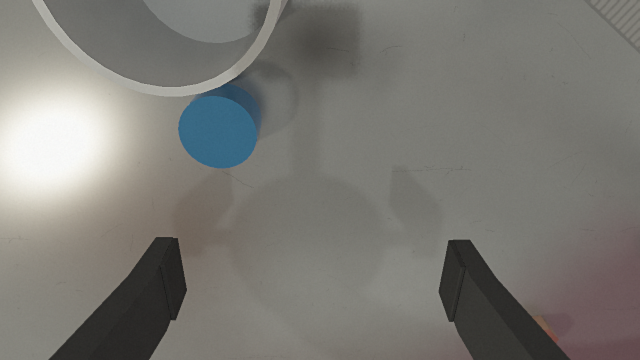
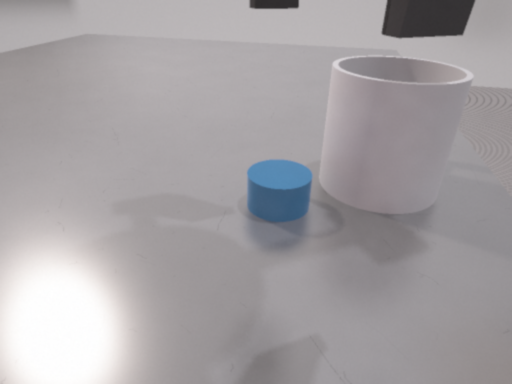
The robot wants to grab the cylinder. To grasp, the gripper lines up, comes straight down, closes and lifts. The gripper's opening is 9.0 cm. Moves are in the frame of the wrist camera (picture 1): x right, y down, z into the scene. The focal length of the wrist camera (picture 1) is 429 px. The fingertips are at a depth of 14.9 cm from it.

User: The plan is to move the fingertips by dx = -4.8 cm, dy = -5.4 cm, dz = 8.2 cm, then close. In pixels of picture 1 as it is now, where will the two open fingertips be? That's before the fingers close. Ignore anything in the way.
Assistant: (142, 134) and (310, 136)

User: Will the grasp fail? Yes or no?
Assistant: No

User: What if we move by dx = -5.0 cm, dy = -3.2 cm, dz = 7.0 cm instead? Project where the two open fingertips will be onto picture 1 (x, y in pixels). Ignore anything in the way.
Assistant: (128, 175) and (305, 176)

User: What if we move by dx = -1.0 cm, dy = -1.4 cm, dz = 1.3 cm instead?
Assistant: (167, 219) and (406, 221)

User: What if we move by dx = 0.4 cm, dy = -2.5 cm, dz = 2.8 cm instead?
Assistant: (215, 190) and (433, 192)

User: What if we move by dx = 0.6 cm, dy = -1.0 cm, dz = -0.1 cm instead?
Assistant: (200, 235) and (461, 237)

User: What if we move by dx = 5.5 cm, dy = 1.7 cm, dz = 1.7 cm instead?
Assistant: (341, 299) and (572, 301)

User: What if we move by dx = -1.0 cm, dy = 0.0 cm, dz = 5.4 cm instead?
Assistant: (198, 241) and (388, 243)

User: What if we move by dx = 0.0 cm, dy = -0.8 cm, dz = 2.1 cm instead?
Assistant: (199, 232) and (427, 234)

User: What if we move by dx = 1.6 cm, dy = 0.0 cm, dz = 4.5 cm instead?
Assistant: (250, 244) and (449, 246)
